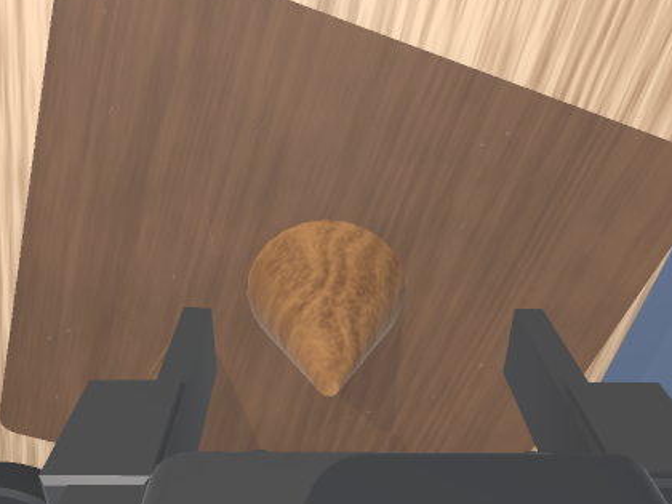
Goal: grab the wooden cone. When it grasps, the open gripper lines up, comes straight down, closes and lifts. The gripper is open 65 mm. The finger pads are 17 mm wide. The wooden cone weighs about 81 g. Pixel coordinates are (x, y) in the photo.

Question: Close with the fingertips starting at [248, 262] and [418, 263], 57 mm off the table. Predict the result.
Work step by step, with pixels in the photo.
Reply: Way in: clear.
Between the pads: nothing. They close 26 mm to the side of it.
Answer: The fingers miss it, and close on air.
